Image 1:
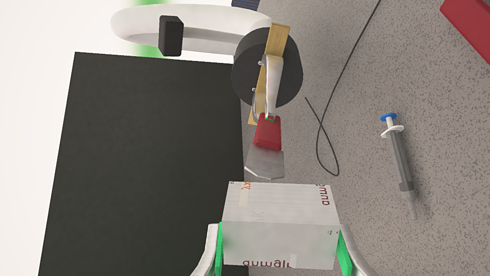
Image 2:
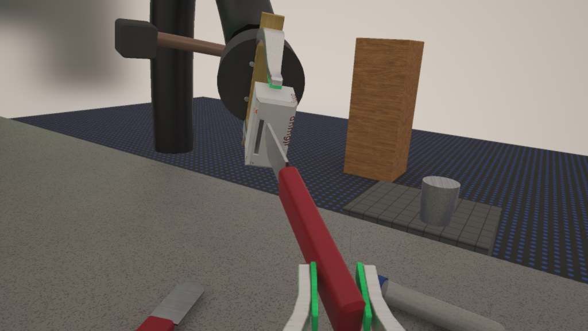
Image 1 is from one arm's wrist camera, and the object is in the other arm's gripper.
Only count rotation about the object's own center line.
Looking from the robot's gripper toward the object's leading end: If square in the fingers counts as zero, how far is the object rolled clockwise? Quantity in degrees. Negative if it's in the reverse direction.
+1
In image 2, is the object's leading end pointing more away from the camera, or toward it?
away
